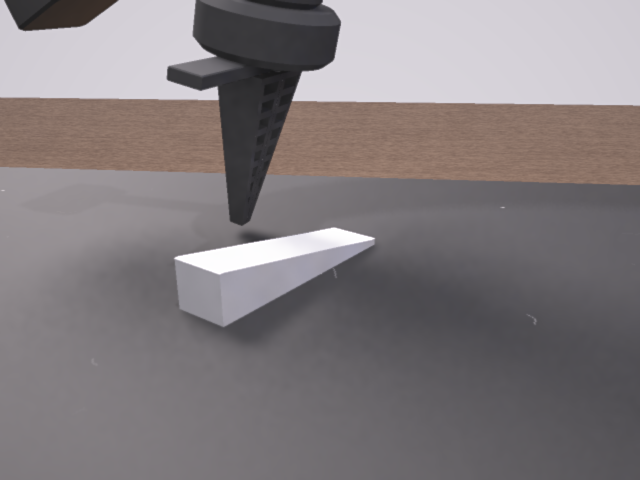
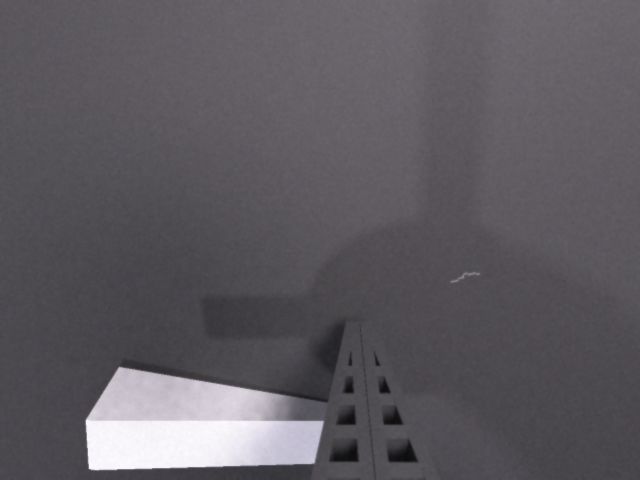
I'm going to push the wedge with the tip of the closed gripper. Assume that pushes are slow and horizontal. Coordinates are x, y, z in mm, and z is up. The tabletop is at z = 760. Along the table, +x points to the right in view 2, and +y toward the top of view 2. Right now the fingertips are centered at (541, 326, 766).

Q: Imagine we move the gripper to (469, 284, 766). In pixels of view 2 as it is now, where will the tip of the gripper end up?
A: (158, 414)

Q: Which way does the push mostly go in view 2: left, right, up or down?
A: left

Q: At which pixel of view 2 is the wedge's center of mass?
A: (217, 425)

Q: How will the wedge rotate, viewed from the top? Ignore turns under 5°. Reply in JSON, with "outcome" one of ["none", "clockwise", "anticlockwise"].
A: {"outcome": "anticlockwise"}

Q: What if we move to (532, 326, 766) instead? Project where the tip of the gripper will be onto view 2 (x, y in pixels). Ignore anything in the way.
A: (330, 328)

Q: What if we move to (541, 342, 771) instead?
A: (362, 296)
